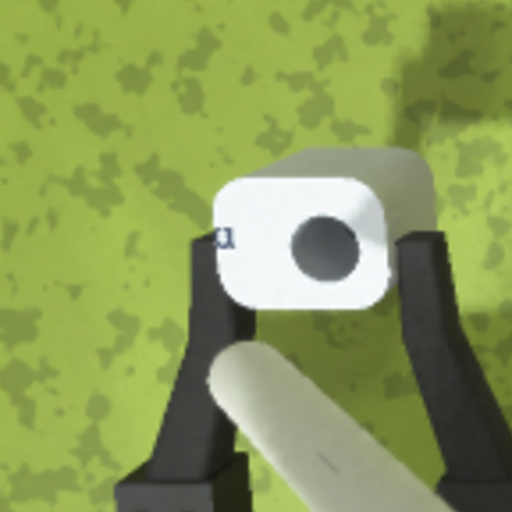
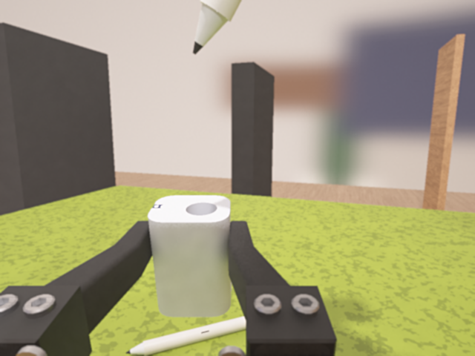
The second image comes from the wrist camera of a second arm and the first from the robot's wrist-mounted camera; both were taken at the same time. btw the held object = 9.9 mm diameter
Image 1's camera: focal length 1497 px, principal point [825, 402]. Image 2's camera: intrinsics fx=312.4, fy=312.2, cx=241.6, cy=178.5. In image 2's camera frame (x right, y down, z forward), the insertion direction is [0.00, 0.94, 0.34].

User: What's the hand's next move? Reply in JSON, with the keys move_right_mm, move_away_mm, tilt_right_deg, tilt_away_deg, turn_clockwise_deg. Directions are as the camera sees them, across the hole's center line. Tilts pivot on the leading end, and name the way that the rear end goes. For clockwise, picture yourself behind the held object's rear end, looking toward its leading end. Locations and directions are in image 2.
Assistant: {"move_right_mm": 0.0, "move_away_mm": 4.3, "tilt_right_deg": -31, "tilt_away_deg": 6, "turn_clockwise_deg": 0}
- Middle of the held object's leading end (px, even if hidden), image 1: [225, 354]
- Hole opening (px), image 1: [325, 249]
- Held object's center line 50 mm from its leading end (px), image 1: [330, 461]
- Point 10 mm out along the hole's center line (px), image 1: [308, 261]
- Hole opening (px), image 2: [201, 208]
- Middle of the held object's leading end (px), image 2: [194, 53]
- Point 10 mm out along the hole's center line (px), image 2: [200, 183]
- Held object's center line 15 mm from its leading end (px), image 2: [219, 4]
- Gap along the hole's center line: 52.5 mm
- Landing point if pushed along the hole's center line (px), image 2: [201, 213]
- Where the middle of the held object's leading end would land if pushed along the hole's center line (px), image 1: [331, 274]
